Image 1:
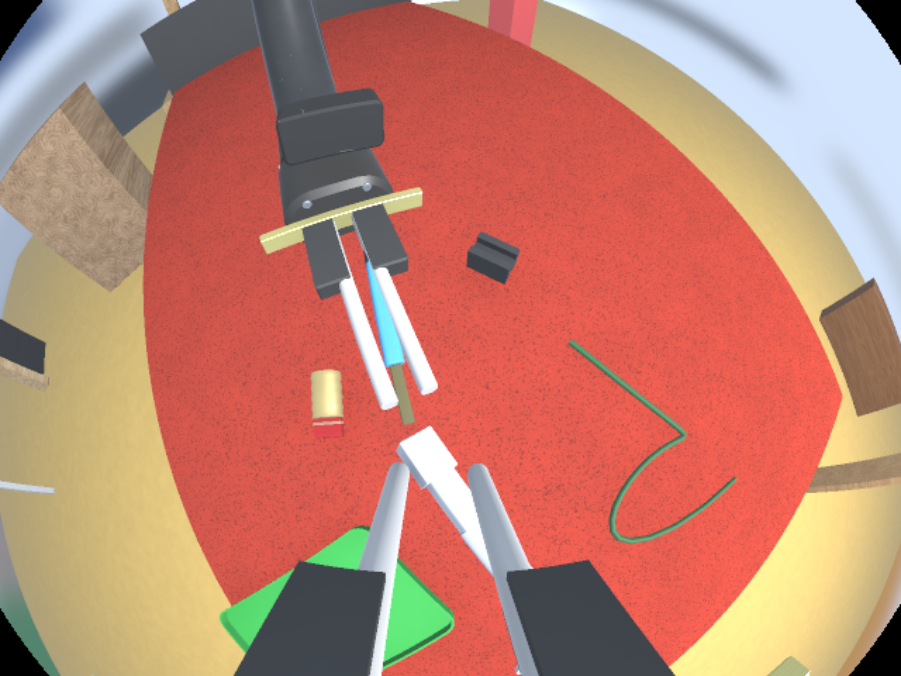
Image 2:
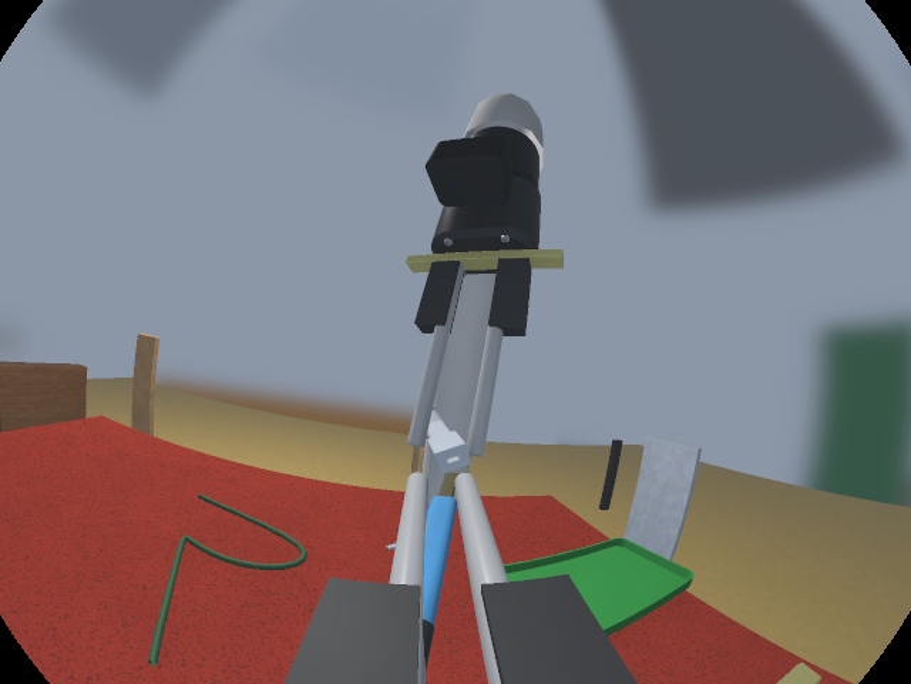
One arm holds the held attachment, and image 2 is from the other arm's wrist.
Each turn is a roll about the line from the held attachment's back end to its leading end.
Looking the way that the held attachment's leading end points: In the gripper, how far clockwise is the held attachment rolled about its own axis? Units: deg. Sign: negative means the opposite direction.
+16
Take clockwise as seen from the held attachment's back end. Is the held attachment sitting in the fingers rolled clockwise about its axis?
yes
